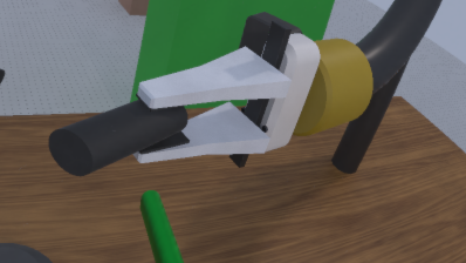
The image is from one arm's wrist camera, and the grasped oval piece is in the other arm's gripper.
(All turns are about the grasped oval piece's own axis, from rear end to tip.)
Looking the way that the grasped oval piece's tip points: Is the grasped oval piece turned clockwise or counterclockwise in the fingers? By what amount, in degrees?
Clockwise, 25°
